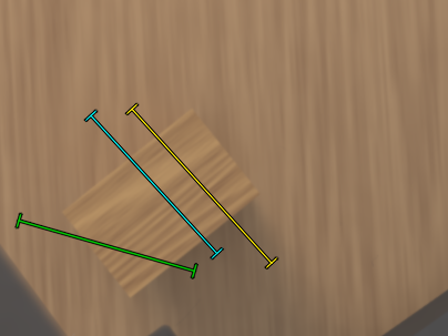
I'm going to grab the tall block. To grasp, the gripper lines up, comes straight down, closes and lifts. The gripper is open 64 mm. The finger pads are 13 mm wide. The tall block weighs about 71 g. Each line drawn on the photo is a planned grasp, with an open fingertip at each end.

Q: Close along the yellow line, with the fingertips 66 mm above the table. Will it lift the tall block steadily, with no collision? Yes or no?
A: Yes
